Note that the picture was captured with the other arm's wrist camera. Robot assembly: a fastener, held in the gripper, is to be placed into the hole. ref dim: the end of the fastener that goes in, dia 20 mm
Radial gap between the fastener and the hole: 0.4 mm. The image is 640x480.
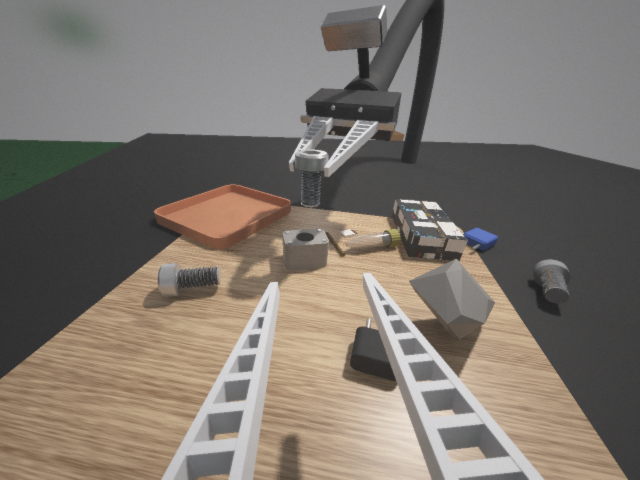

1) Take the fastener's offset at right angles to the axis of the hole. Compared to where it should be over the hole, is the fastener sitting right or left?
right
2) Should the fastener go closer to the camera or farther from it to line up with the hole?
Farther
